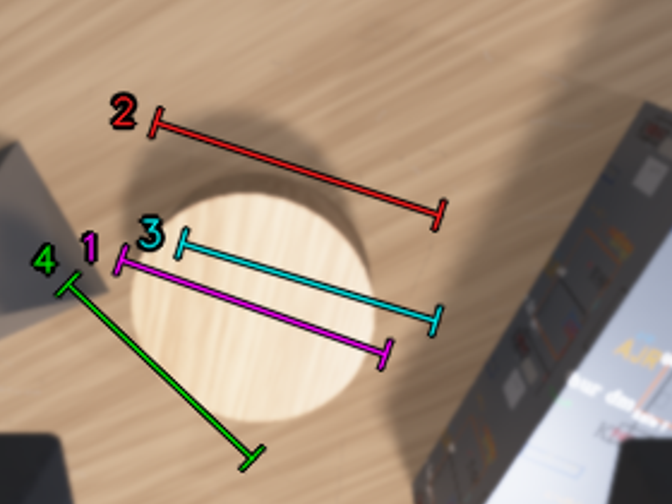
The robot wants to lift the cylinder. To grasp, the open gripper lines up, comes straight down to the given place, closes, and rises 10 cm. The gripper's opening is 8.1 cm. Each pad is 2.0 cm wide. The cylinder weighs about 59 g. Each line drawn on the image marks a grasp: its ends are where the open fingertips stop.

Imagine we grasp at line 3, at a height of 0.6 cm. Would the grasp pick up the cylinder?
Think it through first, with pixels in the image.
Open fingertips: [181, 243] and [435, 321]
Way in: a finger hits the cylinder at [158, 299].
Answer: No
